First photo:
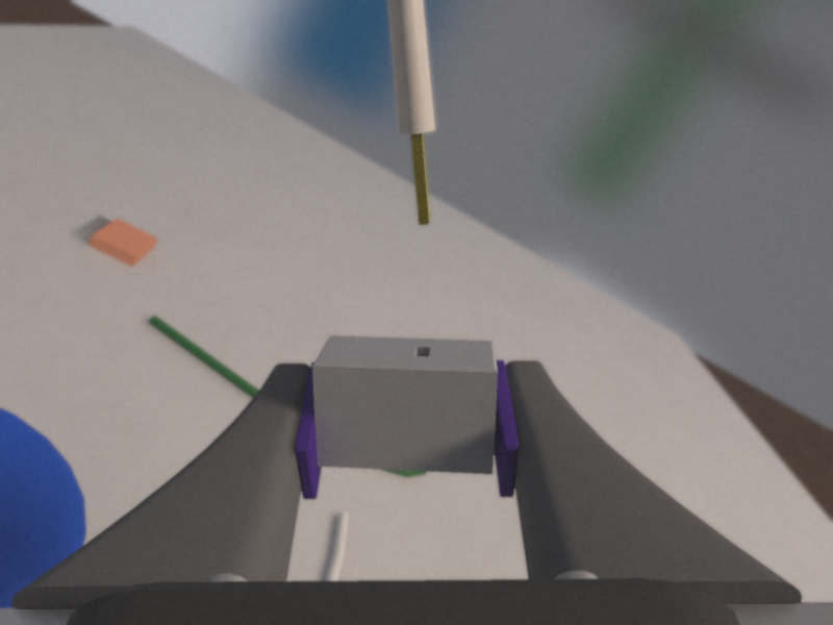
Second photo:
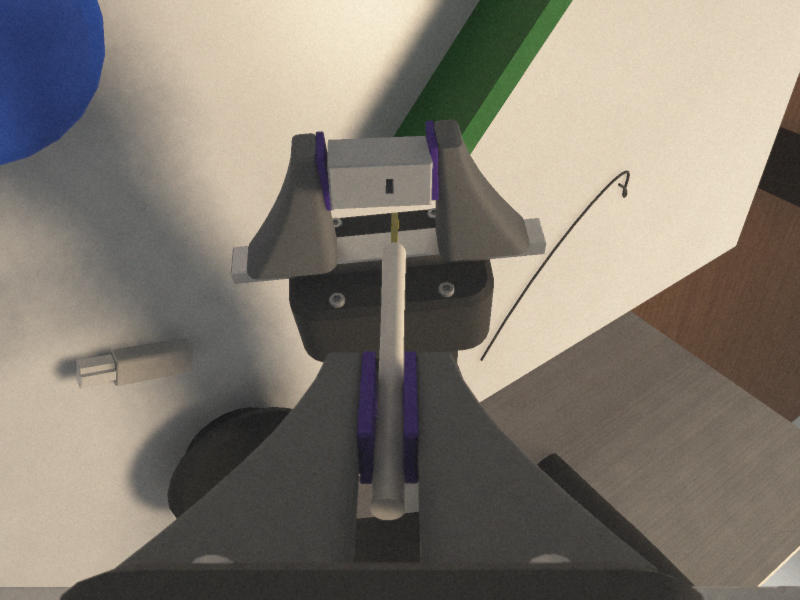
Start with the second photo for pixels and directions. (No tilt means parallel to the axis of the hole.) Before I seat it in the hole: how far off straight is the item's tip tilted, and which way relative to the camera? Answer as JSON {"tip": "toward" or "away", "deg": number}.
{"tip": "toward", "deg": 4.7}

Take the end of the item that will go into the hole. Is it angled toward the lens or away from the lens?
Toward the lens

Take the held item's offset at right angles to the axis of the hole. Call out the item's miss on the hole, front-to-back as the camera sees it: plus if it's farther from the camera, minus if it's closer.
-1.6 mm

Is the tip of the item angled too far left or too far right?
Too far right

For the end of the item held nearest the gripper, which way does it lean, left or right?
left

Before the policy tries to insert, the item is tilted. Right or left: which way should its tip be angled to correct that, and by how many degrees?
Left, 5.8 degrees
